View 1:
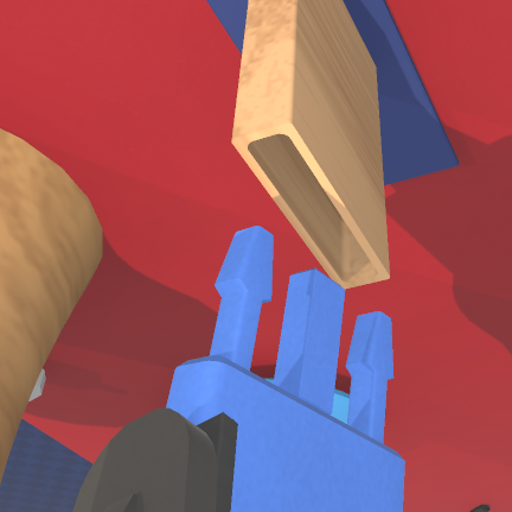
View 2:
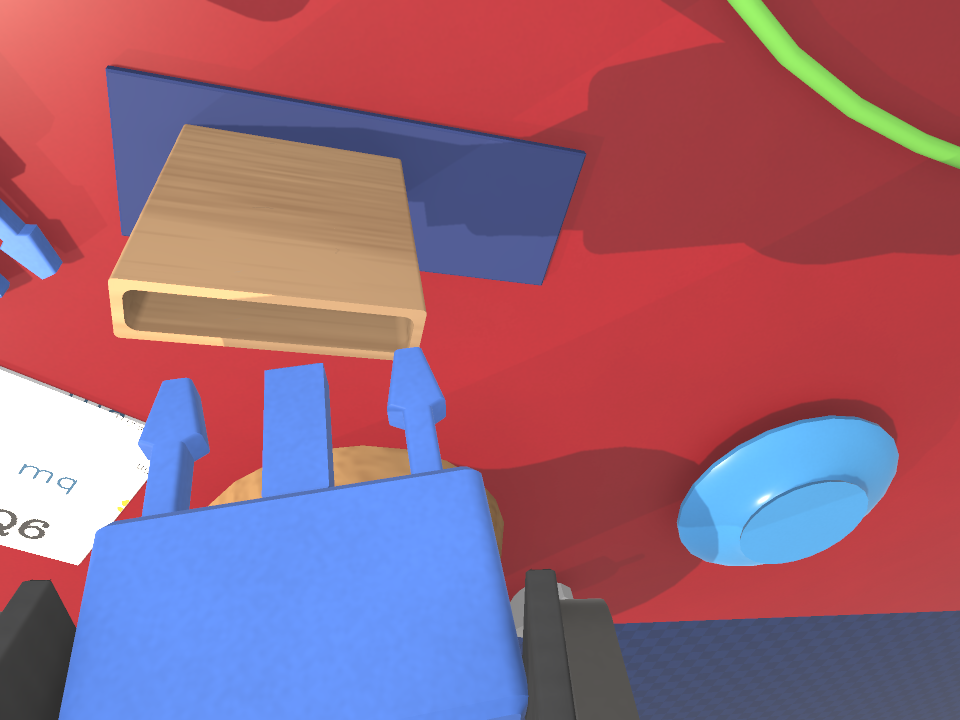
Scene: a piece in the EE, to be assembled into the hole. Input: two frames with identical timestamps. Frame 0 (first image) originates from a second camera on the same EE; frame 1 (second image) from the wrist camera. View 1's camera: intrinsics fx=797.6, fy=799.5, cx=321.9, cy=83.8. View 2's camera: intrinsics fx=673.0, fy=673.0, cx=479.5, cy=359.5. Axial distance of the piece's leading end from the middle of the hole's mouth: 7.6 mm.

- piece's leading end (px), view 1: (318, 279)
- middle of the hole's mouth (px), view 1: (318, 215)
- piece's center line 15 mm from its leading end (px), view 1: (302, 398)
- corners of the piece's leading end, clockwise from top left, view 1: (233, 232), (258, 224), (393, 319), (368, 324)
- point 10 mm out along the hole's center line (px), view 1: (317, 281)
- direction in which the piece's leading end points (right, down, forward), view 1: [0.12, -0.76, 0.64]
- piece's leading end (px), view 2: (297, 375)
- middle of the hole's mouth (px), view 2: (275, 323)
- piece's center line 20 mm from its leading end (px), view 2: (300, 540)
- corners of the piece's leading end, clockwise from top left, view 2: (160, 381), (421, 346), (423, 369), (173, 404)
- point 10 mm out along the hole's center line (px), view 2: (268, 379)
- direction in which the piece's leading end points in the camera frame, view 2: [-0.19, -0.74, 0.64]
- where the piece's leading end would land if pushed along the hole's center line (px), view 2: (300, 333)
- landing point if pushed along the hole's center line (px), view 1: (318, 230)
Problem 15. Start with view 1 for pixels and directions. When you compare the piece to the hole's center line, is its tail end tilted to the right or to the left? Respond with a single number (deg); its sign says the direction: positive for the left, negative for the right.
+6
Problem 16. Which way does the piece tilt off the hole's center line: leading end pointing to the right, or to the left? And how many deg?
right, 6 degrees
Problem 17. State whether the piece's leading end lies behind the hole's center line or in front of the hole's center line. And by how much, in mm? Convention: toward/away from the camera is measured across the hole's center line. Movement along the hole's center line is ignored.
behind, 3.2 mm
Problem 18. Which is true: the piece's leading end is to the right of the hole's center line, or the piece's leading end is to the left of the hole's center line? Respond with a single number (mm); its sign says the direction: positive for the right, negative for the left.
+0.1
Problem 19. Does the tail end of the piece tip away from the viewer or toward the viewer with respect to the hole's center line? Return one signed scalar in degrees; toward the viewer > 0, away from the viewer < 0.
-7
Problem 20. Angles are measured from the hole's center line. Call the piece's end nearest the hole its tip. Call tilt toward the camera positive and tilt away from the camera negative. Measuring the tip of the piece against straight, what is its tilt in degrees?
+7°
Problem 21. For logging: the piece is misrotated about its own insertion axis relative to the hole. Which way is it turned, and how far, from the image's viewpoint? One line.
counterclockwise 15 degrees
